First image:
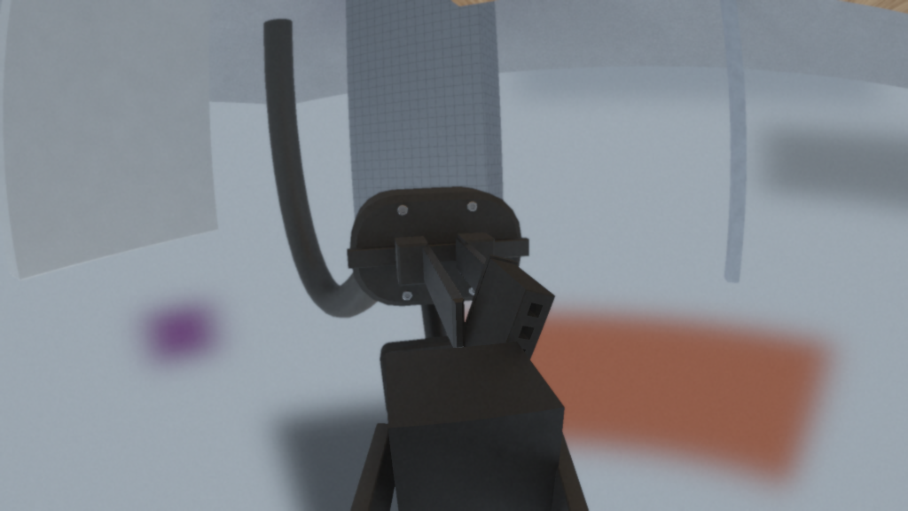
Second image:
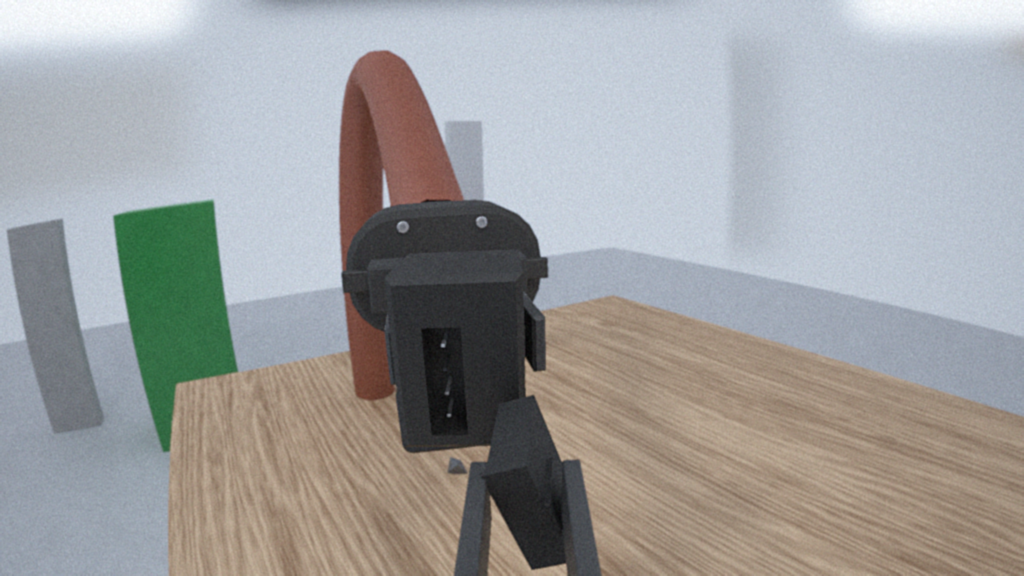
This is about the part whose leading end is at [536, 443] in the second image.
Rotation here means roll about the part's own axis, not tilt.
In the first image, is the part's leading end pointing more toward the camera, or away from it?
Toward
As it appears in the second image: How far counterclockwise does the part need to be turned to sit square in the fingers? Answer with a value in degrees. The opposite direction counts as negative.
-19
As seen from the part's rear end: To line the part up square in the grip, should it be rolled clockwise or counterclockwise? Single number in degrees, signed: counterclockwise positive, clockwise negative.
-19
